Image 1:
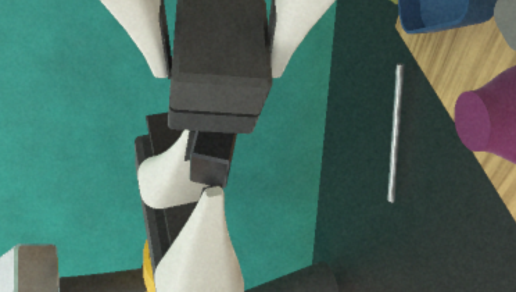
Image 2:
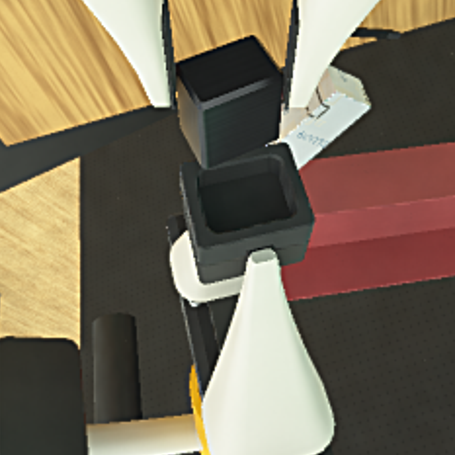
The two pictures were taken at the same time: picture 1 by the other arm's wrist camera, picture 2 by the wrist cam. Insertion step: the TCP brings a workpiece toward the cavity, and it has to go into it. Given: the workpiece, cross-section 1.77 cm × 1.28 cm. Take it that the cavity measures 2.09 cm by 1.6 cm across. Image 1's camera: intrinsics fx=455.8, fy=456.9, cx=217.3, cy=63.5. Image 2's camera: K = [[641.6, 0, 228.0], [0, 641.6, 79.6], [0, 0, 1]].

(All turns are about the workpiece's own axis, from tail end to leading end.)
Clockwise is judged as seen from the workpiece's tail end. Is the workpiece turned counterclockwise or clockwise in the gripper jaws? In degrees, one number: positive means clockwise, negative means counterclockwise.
-26.2
